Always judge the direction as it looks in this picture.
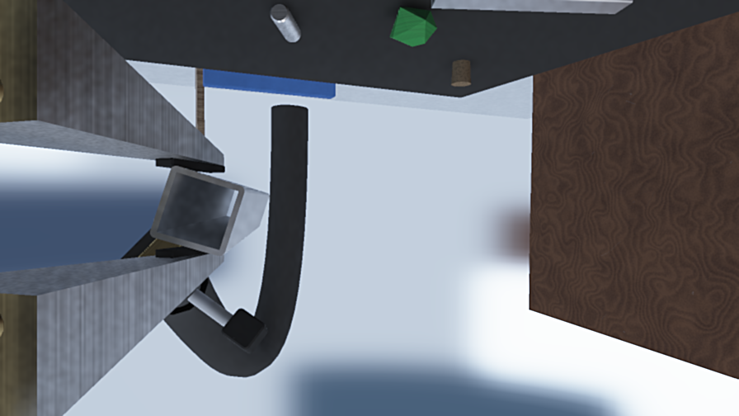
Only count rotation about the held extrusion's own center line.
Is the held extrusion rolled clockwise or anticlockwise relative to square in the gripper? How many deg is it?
18 degrees clockwise
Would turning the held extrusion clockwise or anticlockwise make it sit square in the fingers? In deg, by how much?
18 degrees anticlockwise
